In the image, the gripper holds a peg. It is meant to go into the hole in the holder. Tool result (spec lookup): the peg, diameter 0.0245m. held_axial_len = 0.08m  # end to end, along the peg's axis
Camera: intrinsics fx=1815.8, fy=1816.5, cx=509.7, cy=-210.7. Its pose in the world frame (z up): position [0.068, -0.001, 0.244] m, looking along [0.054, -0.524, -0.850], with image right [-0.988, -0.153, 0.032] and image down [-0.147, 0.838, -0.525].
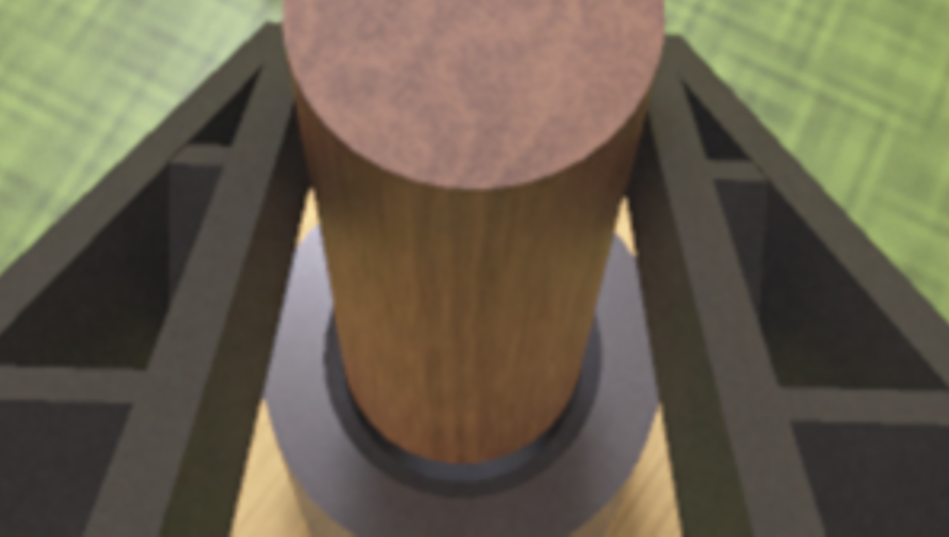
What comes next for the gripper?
It's lined up and straight, so push it straight in.
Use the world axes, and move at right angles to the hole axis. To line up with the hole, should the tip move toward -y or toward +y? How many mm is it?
0.0 mm
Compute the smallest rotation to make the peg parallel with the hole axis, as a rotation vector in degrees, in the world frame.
[0, 0, 0]
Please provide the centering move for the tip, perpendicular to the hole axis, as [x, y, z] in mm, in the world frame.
[-0.1, 0.0, 0.0]
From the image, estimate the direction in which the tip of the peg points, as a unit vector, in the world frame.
[0.00, 0.00, -1.00]
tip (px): (462, 337)
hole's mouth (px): (463, 351)
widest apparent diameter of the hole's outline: 244 px
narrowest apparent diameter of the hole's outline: 239 px
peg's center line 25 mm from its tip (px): (465, 263)
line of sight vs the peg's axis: 15°
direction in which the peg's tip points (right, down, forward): [-0.03, 0.52, 0.85]
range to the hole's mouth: 19.7 cm
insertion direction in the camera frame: [-0.03, 0.53, 0.85]
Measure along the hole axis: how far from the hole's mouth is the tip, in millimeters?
Can't tell exactly from nearly end-on: probably 0 to 21 mm. A look from the side would help.
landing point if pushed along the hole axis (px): (462, 350)
